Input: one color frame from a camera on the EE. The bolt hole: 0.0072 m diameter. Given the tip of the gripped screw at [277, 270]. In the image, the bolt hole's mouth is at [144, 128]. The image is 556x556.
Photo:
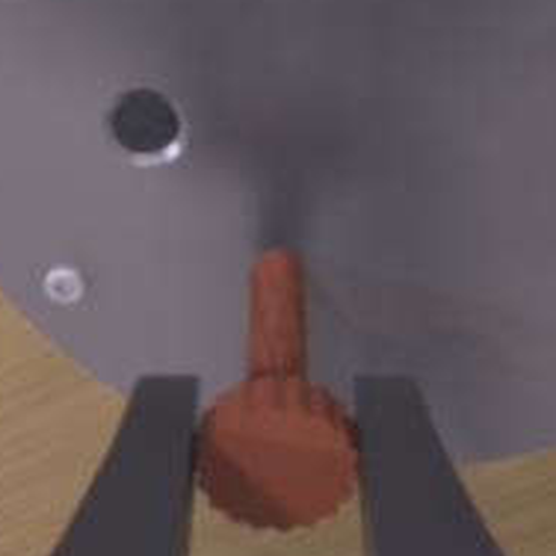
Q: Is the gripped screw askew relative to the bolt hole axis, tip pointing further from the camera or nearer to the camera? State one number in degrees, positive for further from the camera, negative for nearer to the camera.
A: 0
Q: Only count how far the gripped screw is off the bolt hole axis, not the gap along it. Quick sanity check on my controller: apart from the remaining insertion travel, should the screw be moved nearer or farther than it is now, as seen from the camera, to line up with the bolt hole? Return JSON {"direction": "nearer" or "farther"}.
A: {"direction": "nearer"}
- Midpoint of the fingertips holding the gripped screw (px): [276, 391]
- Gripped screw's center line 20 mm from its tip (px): [277, 388]
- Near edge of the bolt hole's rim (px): [146, 96]
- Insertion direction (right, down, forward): [0.00, -0.48, 0.88]
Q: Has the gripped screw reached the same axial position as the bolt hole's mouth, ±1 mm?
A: Yes
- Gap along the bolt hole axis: 0 mm
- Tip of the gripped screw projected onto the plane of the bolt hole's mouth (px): [277, 270]
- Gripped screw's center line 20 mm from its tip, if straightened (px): [277, 388]
